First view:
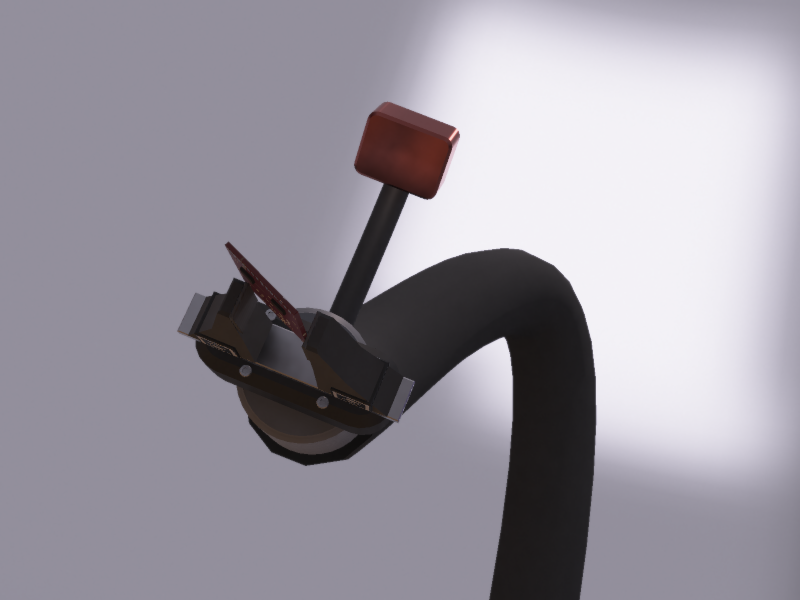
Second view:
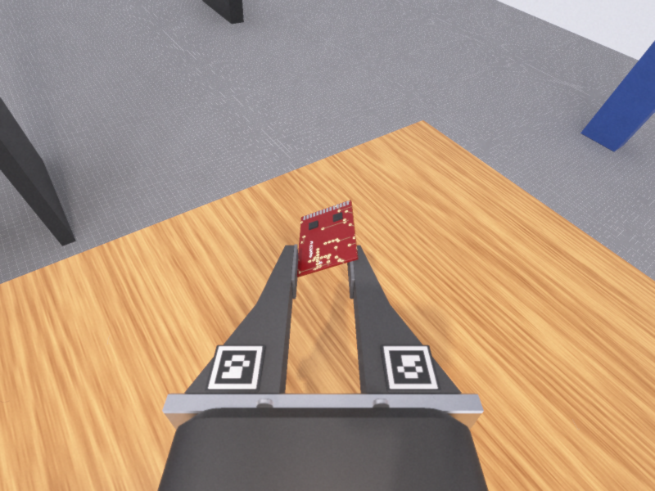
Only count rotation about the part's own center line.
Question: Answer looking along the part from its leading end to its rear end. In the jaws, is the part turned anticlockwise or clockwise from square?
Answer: clockwise
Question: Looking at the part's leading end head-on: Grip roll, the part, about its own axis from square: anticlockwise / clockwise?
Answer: clockwise
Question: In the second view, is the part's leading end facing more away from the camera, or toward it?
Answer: away
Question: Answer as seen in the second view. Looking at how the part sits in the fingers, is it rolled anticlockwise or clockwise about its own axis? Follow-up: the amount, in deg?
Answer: 23° anticlockwise
